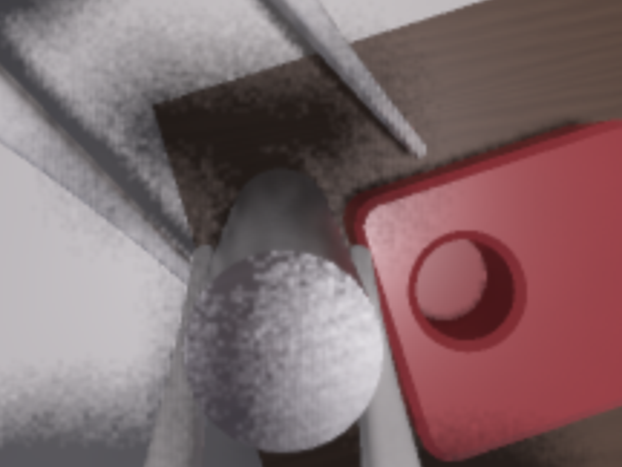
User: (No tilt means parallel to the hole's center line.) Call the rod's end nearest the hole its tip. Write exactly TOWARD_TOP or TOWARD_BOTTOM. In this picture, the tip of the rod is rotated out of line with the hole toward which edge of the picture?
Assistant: TOWARD_TOP
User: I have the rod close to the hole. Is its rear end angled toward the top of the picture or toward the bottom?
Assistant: Bottom
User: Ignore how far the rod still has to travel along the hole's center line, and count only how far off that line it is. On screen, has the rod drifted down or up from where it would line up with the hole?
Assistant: Up
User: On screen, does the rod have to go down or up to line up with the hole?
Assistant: Down
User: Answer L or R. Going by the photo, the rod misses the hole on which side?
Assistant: L
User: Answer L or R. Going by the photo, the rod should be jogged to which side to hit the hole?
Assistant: R
